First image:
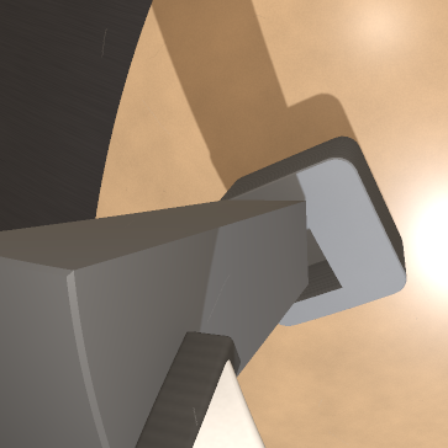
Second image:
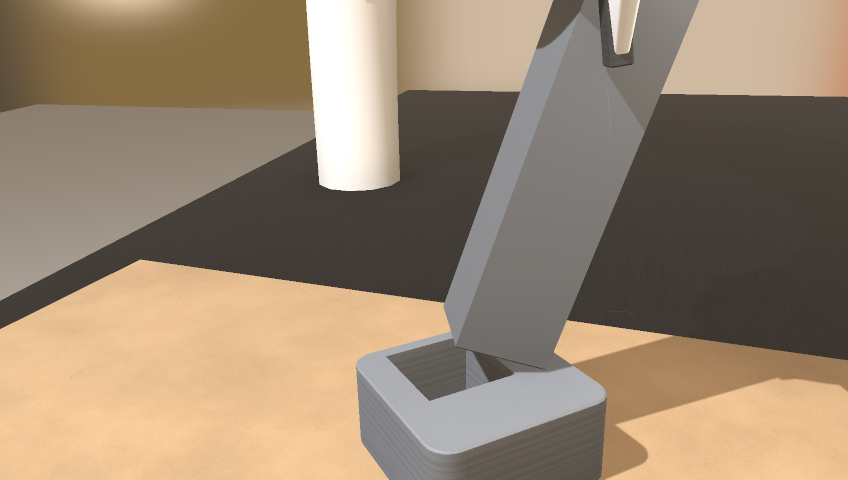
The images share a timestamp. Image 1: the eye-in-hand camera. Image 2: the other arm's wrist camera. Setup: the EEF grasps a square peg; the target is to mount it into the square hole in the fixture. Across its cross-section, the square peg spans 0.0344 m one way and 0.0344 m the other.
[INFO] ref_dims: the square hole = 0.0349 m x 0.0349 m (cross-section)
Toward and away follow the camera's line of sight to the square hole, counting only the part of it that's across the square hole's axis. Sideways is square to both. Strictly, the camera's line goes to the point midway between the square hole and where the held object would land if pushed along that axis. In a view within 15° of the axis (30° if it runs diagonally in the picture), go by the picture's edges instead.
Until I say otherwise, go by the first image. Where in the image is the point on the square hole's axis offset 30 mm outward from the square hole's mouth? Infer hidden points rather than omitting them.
(276, 310)
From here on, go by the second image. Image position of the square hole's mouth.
(449, 365)
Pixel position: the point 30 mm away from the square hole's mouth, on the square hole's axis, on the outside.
(447, 289)
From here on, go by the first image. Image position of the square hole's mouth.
(290, 268)
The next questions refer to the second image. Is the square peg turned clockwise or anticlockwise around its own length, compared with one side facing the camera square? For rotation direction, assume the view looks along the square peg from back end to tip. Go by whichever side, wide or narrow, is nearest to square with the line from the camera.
anticlockwise
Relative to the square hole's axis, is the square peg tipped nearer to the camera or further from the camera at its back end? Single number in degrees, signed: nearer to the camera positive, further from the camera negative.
-5
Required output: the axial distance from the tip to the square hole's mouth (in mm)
6.2 mm
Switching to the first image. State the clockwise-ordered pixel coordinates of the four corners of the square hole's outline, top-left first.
(237, 248), (306, 223), (342, 287), (275, 308)
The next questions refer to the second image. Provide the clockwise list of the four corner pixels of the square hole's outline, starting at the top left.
(385, 356), (465, 334), (515, 374), (429, 401)
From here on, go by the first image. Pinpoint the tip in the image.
(266, 241)
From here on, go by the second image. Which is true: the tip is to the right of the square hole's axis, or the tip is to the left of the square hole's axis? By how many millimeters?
right, 15.8 mm
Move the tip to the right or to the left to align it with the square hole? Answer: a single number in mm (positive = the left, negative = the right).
15.8
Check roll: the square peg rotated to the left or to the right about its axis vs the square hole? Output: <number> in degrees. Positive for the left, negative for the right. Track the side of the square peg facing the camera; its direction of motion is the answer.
22
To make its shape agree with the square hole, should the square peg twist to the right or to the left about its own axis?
right
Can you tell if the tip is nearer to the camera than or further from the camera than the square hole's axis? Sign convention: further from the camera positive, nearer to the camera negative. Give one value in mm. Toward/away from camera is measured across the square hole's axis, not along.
9.4
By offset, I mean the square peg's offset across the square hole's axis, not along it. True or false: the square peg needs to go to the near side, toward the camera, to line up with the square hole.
True
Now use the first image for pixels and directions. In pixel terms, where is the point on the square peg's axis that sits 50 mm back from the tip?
(220, 266)
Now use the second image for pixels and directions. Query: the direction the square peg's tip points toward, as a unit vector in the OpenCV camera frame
[-0.31, 0.91, 0.27]
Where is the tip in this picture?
(491, 337)
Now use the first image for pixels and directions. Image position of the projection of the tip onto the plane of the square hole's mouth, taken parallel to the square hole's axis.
(270, 234)
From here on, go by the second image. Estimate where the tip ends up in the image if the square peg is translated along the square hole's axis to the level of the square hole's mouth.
(491, 352)
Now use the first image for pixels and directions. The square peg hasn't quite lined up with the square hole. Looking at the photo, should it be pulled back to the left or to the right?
It should be pulled back to the right.
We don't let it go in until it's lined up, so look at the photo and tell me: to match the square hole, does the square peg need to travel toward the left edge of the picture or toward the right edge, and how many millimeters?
Toward the right edge, 13.5 mm
